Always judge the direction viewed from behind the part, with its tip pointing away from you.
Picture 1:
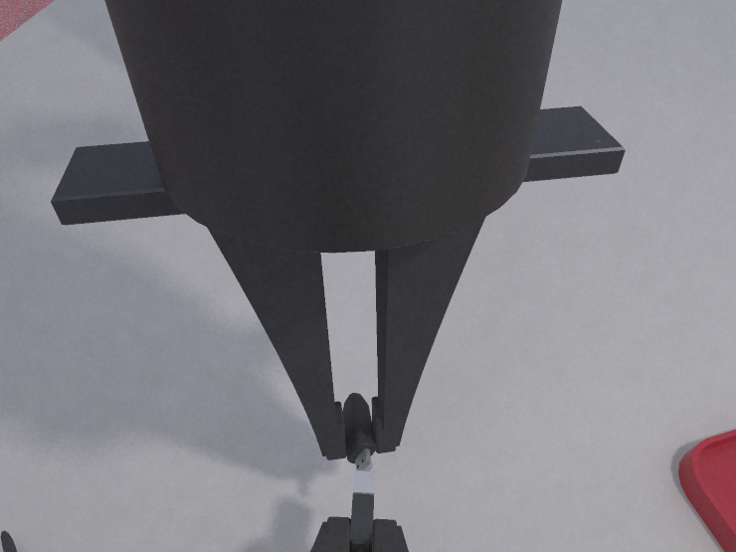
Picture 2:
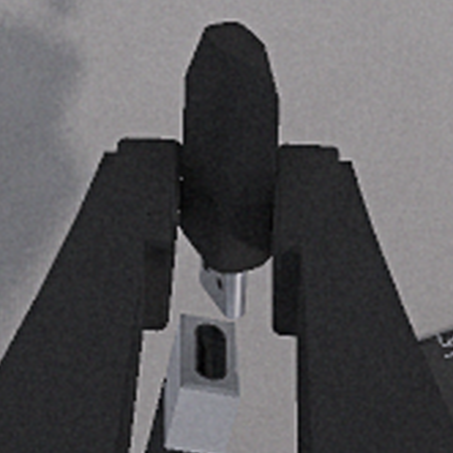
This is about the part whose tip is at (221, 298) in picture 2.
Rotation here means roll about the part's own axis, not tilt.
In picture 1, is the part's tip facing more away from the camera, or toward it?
Toward

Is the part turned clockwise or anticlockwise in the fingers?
Anticlockwise

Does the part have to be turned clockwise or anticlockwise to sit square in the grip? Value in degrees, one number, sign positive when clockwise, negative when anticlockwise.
28
